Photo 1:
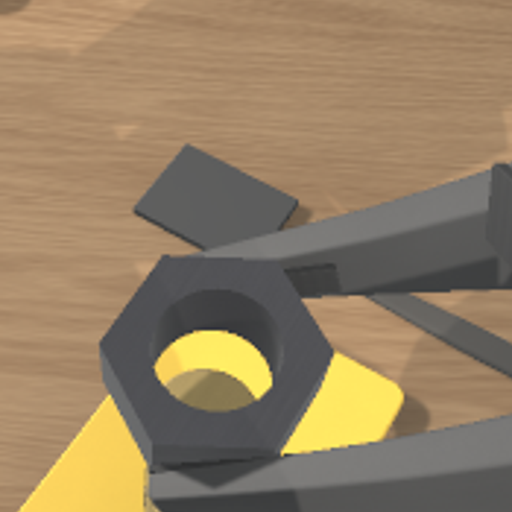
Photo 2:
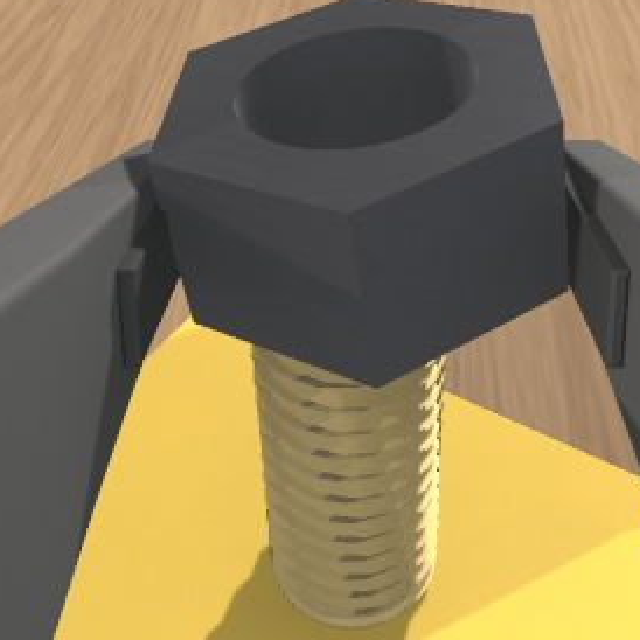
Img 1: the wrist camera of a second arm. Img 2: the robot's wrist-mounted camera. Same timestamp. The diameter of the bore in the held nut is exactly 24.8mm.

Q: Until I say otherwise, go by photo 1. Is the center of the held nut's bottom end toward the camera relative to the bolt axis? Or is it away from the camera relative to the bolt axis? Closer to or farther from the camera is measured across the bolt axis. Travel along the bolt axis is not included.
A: Away
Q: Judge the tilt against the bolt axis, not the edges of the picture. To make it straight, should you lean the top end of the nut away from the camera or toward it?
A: away
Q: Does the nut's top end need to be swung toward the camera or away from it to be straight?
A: The top end needs to be swung away from the camera.
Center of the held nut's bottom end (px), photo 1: [211, 386]
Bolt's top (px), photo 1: [205, 415]
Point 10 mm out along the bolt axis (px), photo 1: [209, 394]
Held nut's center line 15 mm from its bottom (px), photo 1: [215, 359]
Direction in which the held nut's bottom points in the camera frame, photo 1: [0.03, 0.55, 0.83]
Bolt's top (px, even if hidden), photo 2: [348, 281]
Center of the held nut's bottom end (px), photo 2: [379, 241]
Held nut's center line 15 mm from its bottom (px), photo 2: [361, 127]
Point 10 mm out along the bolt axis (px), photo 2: [346, 213]
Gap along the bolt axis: 6.6 mm
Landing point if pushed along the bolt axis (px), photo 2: [379, 286]
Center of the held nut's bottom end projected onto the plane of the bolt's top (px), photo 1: [209, 400]
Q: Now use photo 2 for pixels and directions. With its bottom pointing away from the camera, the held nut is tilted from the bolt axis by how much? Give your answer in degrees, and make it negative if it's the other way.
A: -1
